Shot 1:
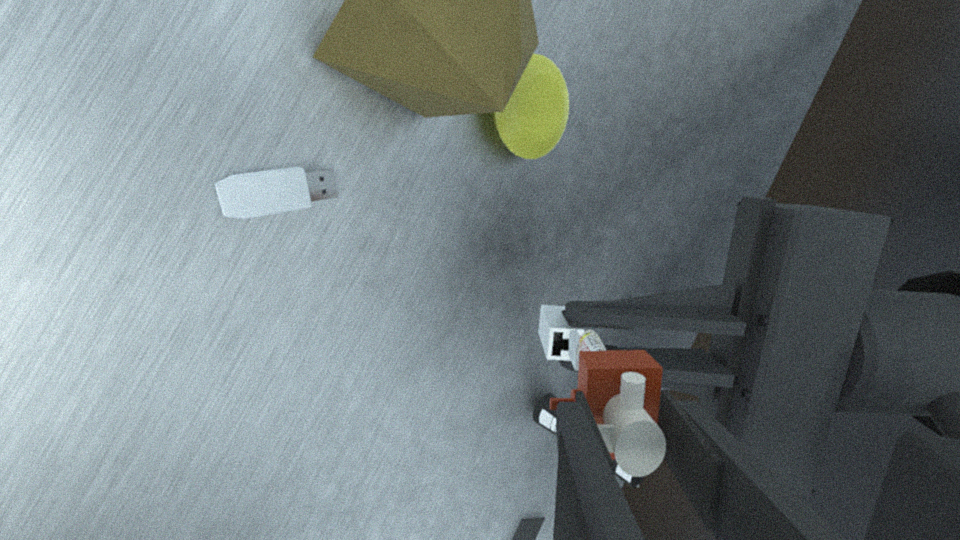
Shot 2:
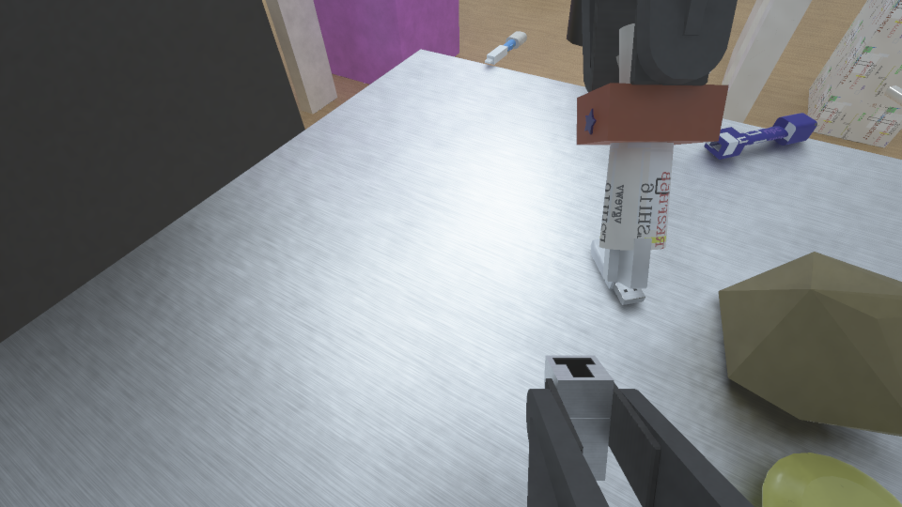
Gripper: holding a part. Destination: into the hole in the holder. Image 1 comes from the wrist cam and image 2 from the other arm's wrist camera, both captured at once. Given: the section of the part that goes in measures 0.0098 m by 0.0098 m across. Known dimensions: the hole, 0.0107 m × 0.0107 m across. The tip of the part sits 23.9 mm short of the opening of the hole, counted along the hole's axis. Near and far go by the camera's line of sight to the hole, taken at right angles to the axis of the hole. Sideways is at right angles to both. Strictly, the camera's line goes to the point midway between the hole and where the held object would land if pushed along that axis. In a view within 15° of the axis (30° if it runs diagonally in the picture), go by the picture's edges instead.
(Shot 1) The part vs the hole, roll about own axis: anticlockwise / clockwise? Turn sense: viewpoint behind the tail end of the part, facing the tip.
anticlockwise
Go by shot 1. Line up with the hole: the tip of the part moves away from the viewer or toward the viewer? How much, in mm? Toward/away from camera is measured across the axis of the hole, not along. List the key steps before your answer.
Shot 1: tip at [582, 341], hole at [565, 344]
Shot 2: tip at [628, 283], hole at [577, 367]
Let g be the gap along the axis, d the offset away from shot 1's camera, and s the offset to the right in shot 1
s ≈ 6.3 mm
In shot 1 it looks 1.3 mm out along the axis: 0.44 g + 0.9 d - 0.03 s = 1.3
In shot 2 it looks 22.9 mm out along the axis: 0.9 g - 0.33 d - 0.29 s = 22.9
Solving: g = 23.8 mm, d = -10.0 mm
So: away, 10.0 mm
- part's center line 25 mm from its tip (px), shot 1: [599, 374]
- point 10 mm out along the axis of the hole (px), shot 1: [570, 354]
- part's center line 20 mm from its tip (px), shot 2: [635, 207]
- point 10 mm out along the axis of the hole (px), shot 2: [579, 332]
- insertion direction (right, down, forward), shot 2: [0.00, 0.98, 0.21]
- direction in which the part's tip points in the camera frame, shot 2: [0.00, 0.98, 0.21]
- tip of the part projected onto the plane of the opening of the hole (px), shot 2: [621, 367]
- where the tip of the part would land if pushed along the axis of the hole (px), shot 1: [569, 318]
